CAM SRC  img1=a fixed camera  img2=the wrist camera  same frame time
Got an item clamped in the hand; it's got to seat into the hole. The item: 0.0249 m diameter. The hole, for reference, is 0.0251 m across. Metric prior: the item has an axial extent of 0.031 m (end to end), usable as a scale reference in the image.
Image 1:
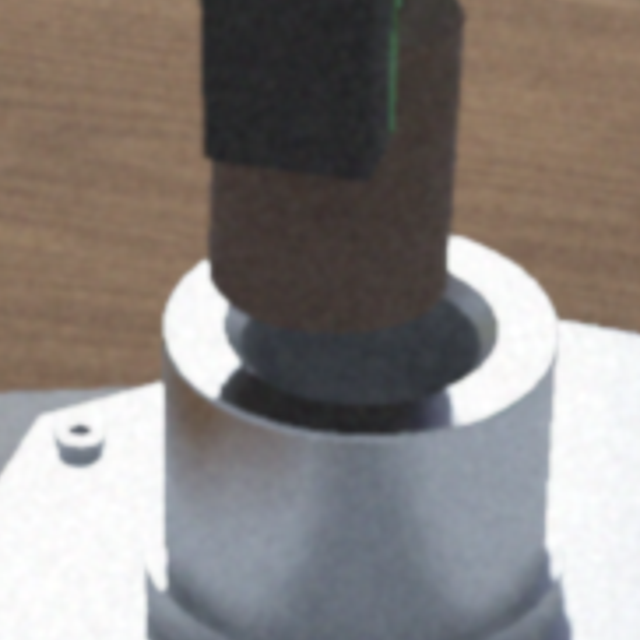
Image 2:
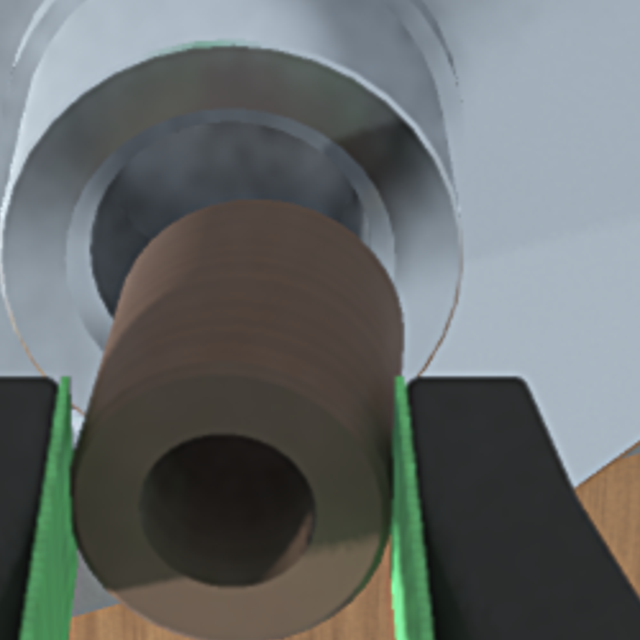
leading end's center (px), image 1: (327, 274)
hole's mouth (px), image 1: (361, 325)
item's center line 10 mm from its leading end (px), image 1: (332, 187)
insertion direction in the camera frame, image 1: [-0.05, 0.88, 0.46]
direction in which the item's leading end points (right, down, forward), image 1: [-0.06, 0.92, 0.39]
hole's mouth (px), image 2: (230, 262)
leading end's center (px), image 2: (260, 331)
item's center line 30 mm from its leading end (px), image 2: (228, 507)
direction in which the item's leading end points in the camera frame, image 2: [0.08, -0.47, 0.88]
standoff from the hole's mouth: 7.3 mm
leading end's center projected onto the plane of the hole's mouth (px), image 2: (260, 295)
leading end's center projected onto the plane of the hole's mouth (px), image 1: (326, 334)
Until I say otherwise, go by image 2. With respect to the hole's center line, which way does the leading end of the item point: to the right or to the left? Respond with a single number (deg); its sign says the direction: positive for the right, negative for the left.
5
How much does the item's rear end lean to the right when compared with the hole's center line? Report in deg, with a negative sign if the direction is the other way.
-5
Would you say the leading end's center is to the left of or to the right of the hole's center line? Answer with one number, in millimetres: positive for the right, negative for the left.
2.7
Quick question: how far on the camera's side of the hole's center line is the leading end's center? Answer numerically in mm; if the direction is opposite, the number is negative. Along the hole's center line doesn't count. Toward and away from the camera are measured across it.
-3.1
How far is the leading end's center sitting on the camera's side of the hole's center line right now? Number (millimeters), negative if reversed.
-3.1
